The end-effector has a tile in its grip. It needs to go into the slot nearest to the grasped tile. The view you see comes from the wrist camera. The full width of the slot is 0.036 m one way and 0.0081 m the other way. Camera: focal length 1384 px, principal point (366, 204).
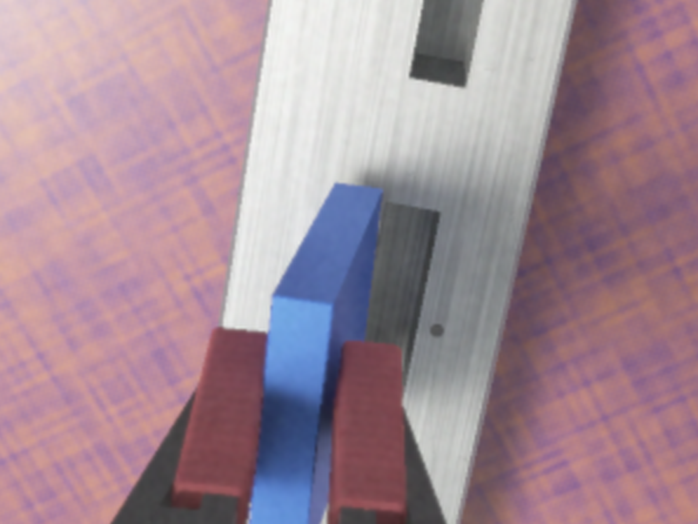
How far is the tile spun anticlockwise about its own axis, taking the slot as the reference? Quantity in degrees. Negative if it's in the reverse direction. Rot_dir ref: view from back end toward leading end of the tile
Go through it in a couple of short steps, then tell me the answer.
Across its leading end, its midline runs from (322, 298) to (368, 305)
Matched to the slot, that would run from (322, 296) to (368, 306)
So it's rolled about 4° anticlockwise
Answer: 4
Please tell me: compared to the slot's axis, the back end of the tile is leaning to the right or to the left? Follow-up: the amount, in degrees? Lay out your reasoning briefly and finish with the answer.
Leading end at (345, 301)
30 mm back along its center line: (310, 388)
If it were straight, that would be at (328, 393)
The difference has a component of 19.0 px to the left
At about 8.28 px/mm, that's 19.0 / 8.28 = 2.3 mm
Its back end leans asin(2.3 / 30) = 4° that way, so its leading end points to the right
Answer: 4 degrees left
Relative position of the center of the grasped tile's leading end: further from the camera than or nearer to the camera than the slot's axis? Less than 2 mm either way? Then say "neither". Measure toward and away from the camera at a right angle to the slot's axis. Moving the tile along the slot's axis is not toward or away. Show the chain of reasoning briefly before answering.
Leading end at (345, 301), slot at (390, 321)
Gap along the axis ≈ 5.5 mm
Pushed straight in, it lands at (348, 287)
Its miss has a component of 27.7 px nearer to the camera
Scale that way ≈ 6.39 px/mm
Offset = 27.7 / 6.39 = 4.3 mm
Answer: Nearer
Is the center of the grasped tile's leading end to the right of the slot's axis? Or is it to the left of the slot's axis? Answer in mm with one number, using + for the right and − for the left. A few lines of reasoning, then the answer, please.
Leading end at (345, 301), slot at (390, 321)
Gap along the axis ≈ 5.5 mm
Pushed straight in, it lands at (348, 287)
Its miss has a component of 46.9 px to the left
Scale that way ≈ 6.87 px/mm
Offset = 46.9 / 6.87 = 6.8 mm
Answer: -6.8
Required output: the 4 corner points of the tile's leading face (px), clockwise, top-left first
(335, 181), (383, 188), (355, 415), (310, 408)
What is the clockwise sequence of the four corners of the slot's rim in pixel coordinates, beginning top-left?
(385, 201), (441, 211), (396, 435), (342, 426)
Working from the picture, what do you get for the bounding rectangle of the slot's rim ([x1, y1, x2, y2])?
[342, 201, 441, 435]
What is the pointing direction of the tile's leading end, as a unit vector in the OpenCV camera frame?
[0.13, -0.28, 0.95]
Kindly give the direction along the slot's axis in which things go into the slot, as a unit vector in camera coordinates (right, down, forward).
[0.05, -0.30, 0.95]
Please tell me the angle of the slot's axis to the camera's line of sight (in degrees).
22
